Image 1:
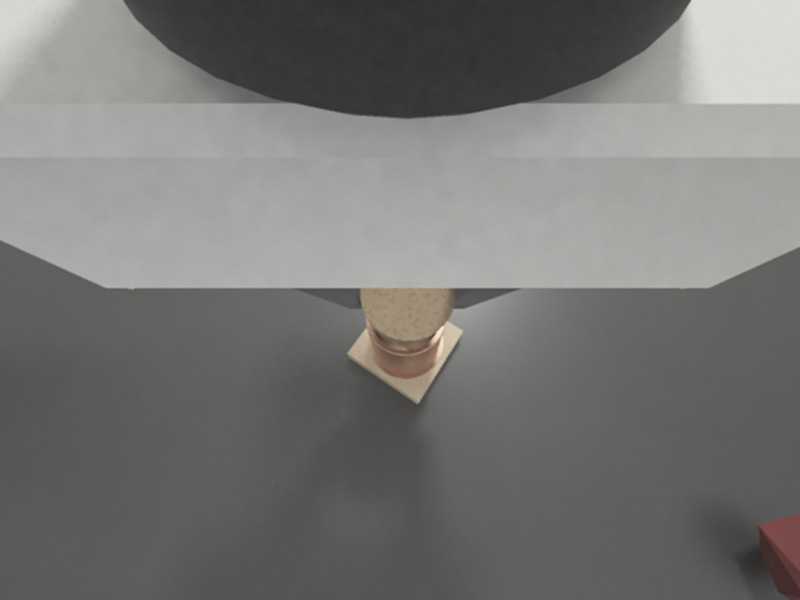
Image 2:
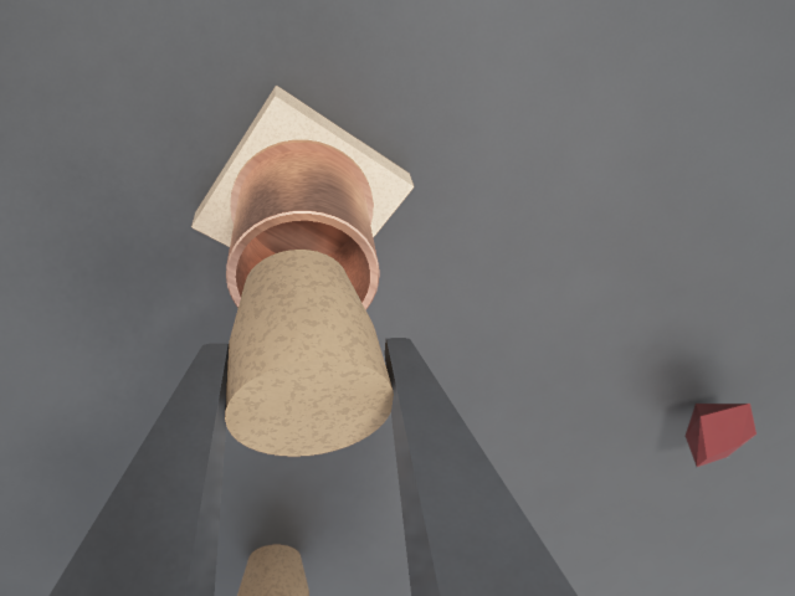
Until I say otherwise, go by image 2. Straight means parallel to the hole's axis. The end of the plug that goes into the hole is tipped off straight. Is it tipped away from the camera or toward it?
toward
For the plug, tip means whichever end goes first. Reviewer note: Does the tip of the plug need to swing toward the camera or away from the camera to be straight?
The tip needs to swing 11° away from the camera.
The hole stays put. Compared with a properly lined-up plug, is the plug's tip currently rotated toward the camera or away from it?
The tip is rotated 11° toward the camera.
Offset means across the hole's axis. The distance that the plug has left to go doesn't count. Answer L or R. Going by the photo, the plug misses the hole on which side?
L
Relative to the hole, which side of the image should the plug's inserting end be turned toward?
Right
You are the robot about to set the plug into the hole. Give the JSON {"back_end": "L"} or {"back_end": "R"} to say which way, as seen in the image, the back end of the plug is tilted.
{"back_end": "R"}
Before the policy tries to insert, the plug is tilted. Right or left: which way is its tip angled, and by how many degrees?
Left, 5 degrees
